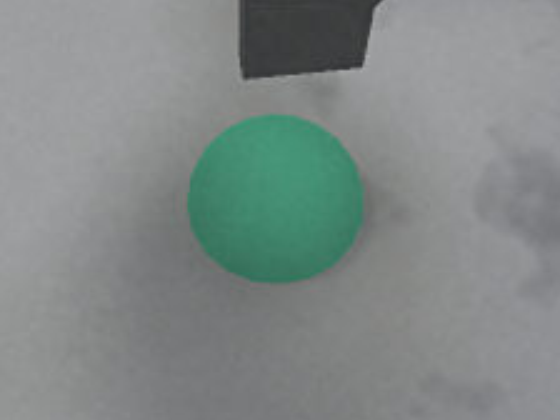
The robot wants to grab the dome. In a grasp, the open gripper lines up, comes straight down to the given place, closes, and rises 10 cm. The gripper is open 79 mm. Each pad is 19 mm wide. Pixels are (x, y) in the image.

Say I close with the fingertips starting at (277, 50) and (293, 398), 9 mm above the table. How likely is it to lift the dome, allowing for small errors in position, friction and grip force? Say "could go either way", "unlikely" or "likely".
could go either way
